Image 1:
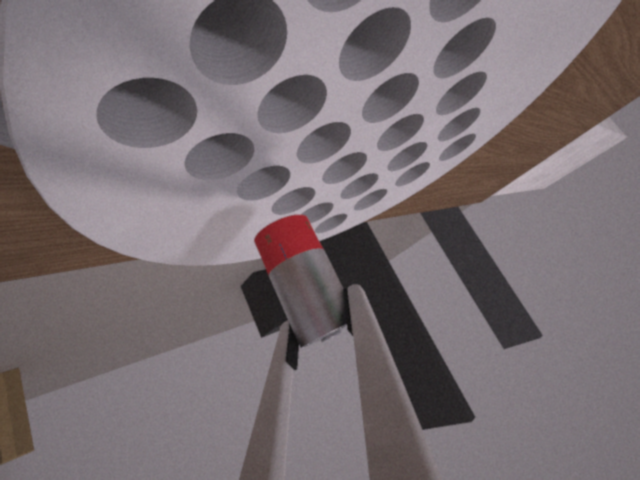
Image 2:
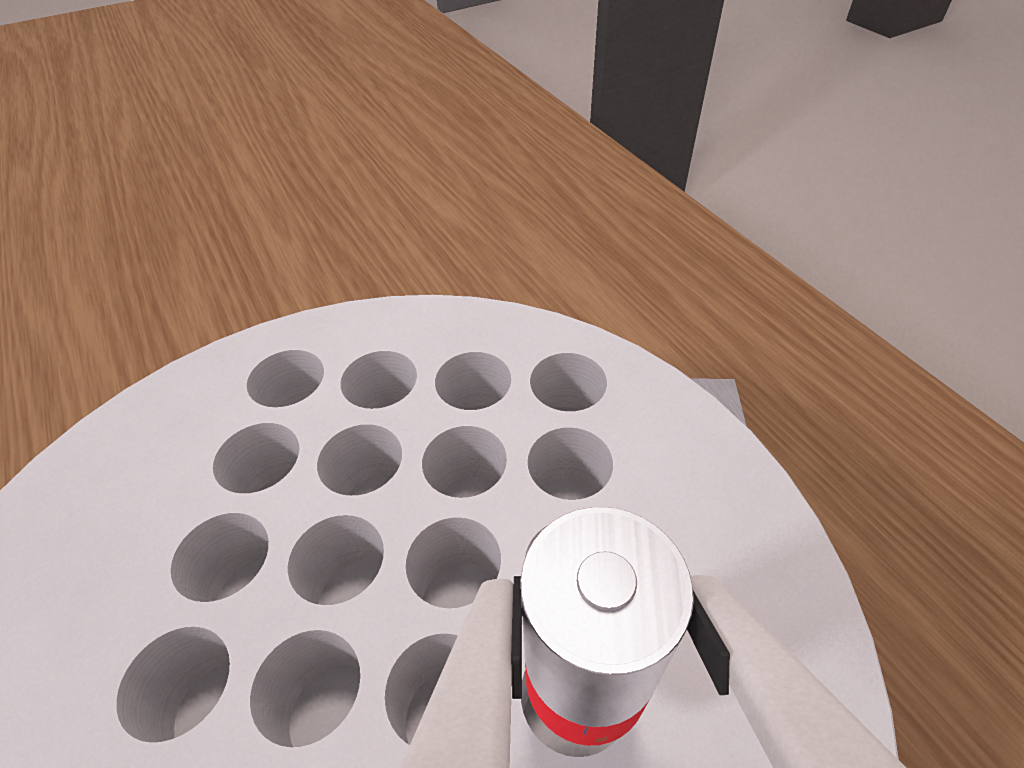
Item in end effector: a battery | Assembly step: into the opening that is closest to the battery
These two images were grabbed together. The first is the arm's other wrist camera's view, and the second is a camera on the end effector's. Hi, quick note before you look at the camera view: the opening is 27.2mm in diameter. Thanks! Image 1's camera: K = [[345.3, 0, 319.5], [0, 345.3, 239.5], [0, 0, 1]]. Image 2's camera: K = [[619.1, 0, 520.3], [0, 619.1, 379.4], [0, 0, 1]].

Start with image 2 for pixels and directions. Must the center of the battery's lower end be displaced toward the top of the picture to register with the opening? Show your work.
Tip at (586, 676), opening at (575, 693)
Gap along the axis ≈ 25.5 mm
Pushed straight in, it lands at (580, 705)
Its miss has a component of 12.3 px toward the bottom of the picture
Scale that way ≈ 4.48 px/mm
Offset = 12.3 / 4.48 = 2.7 mm
Answer: Yes
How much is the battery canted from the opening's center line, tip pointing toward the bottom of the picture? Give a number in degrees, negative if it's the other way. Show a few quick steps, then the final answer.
Tip at (586, 676)
50 mm back along its center line: (606, 582)
If it were straight, that would be at (607, 582)
The difference has a component of 0.2 px toward the bottom of the picture
At about 6.47 px/mm, that's 0.2 / 6.47 = 0.0 mm
Its back end leans asin(0.0 / 50) = 0° that way
Answer: 0
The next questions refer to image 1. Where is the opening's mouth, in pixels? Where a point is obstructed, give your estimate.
(264, 184)
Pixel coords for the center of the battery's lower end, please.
(281, 229)
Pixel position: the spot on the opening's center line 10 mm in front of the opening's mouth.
(272, 201)
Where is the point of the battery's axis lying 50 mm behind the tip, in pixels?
(330, 334)
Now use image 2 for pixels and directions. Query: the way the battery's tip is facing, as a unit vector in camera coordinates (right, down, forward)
[0.02, 0.65, 0.76]
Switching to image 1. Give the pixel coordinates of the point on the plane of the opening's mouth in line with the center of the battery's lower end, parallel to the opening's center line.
(259, 183)
